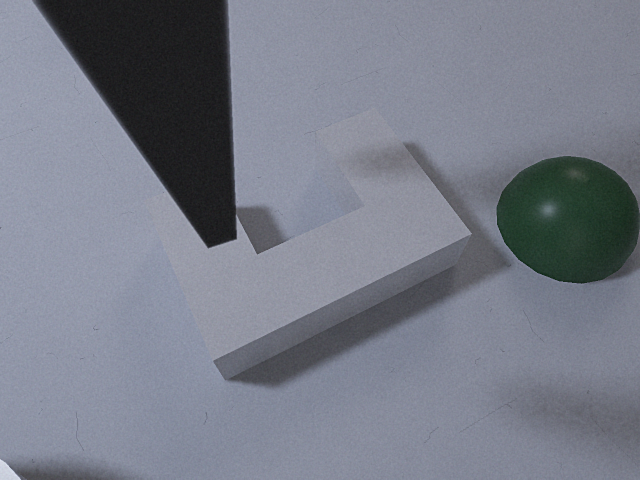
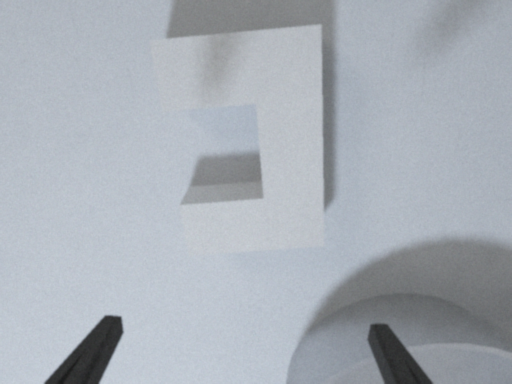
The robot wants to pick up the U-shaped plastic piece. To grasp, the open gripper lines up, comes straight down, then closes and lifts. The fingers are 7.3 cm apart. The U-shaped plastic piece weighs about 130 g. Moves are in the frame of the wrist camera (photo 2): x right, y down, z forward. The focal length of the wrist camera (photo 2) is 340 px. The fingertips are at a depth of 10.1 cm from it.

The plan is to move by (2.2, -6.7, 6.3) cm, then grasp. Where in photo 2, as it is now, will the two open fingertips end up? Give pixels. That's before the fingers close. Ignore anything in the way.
(220, 133) and (372, 138)

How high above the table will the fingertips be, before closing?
1.8 cm

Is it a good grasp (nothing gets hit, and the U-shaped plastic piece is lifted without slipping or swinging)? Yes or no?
Yes
